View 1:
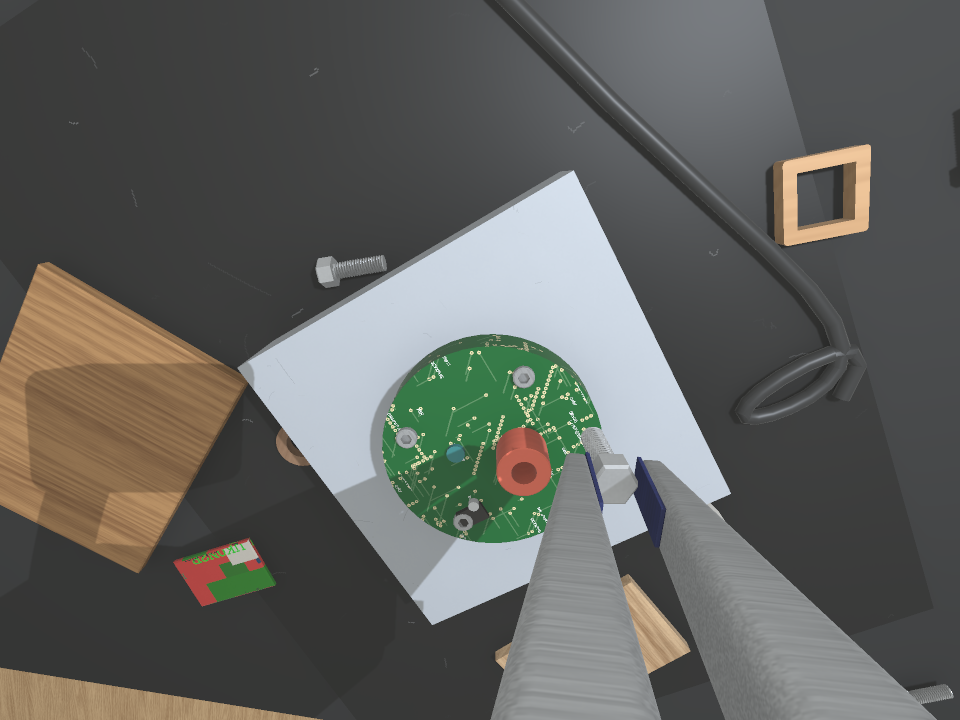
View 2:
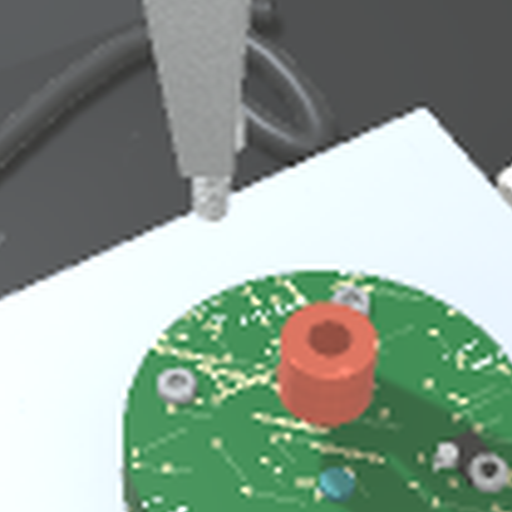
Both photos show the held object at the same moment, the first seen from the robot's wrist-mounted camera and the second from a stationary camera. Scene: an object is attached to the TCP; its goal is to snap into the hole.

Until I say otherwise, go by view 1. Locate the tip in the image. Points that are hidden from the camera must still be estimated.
(592, 436)
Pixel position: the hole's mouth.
(524, 473)
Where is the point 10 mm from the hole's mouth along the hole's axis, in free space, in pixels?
(526, 492)
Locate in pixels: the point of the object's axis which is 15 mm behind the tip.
(605, 466)
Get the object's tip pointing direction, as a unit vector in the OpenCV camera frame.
[-0.01, -0.31, 0.95]
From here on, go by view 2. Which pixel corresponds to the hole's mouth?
(329, 338)
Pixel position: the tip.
(212, 209)
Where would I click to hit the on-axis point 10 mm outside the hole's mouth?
(333, 301)
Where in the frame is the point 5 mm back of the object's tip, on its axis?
(212, 189)
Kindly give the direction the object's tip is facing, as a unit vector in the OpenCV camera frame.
[0.01, 0.65, 0.76]
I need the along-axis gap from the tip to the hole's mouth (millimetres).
14.7 mm
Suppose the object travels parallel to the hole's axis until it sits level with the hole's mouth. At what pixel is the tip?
(209, 265)
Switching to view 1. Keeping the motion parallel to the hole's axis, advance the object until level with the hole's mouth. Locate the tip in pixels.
(582, 412)
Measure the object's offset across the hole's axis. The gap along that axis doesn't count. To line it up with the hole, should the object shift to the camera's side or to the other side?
the other side
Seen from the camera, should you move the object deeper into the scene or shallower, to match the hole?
Deeper
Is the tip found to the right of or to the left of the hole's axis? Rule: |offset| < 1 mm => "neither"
right
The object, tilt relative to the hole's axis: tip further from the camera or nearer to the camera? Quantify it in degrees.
further, 0.9°
